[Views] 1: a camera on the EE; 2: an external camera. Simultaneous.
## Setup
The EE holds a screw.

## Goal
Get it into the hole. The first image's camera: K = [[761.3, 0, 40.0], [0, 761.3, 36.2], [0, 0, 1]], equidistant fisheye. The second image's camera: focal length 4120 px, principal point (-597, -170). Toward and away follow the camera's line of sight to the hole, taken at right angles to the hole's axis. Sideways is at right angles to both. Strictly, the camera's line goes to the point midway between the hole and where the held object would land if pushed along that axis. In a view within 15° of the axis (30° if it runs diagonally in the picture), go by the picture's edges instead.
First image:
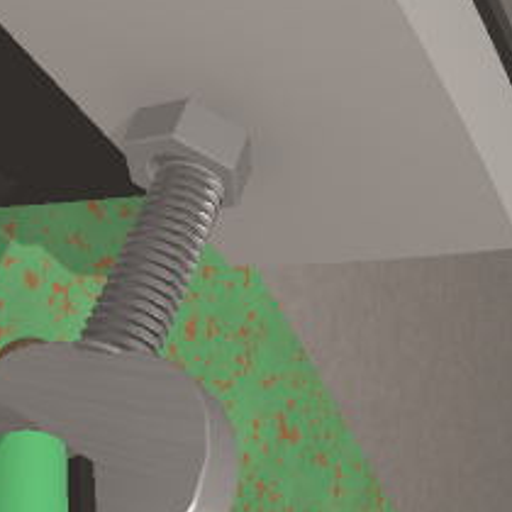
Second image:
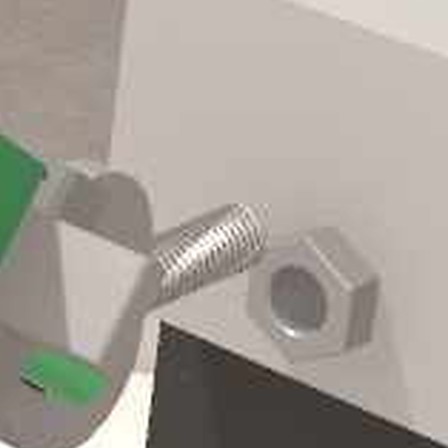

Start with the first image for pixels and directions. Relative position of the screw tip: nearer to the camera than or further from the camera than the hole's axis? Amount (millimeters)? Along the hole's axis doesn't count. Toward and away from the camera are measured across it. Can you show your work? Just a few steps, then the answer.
The first image: leading end at (192, 180), hole at (179, 176)
The second image: leading end at (241, 235), hole at (296, 301)
Let g be the gap along the axis, d the offset away from the first image's camera, and s the offset to the right in the first image
s ≈ 1.9 mm
In the first image it looks -0.2 mm out along the axis: 0.86 g + 0.51 d = -0.2
In the second image it looks -12.0 mm across the axis (down is positive): 1.0 d - 0.05 s = -12.0
Solving: g = 6.8 mm, d = -11.9 mm
Final answer: Nearer, 11.9 mm
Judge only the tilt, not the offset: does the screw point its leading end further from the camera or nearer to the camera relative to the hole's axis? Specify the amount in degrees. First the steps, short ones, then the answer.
If it were straight, the screw would be seen about 59° from end-on
It's seen about 60° from end-on
Its rear end leans 60 - 59 = 1° further from the camera, so its leading end points nearer to the camera
Final answer: Nearer, 1°
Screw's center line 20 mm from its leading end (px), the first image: (135, 309)
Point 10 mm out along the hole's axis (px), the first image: (155, 231)
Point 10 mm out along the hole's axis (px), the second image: (256, 318)
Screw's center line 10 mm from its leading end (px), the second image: (200, 252)
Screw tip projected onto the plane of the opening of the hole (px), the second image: (268, 224)
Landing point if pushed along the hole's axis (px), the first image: (208, 141)
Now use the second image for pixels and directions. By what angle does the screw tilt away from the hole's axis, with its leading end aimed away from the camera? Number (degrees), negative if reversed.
0
